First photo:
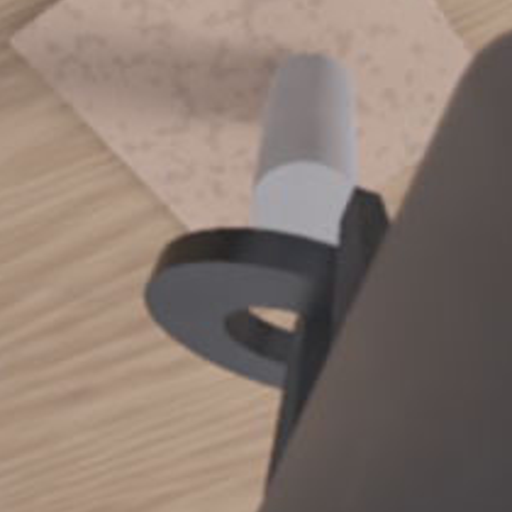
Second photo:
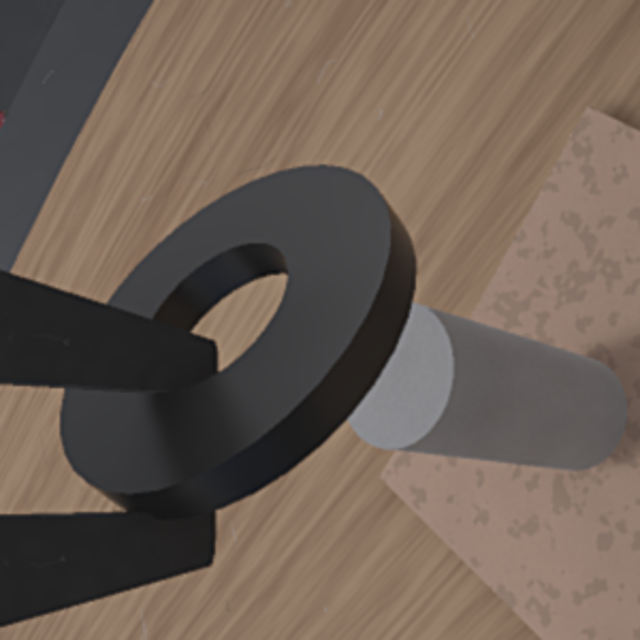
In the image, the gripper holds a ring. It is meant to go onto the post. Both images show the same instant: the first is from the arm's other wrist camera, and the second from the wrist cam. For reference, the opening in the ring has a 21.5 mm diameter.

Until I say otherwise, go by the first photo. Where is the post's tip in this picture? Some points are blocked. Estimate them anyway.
[304, 209]
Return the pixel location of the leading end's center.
[300, 306]
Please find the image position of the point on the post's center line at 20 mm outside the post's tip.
[300, 276]
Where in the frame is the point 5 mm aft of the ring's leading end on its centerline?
[291, 335]
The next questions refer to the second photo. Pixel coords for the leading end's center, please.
[240, 344]
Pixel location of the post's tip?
[393, 374]
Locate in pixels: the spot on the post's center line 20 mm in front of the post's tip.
[287, 353]
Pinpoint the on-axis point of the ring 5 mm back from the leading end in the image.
[214, 318]
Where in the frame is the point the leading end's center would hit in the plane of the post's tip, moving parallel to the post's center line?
[392, 374]
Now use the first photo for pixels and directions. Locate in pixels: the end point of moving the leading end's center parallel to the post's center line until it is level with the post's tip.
[306, 209]
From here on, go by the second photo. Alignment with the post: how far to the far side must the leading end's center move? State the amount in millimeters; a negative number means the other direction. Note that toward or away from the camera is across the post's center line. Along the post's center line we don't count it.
-0.3
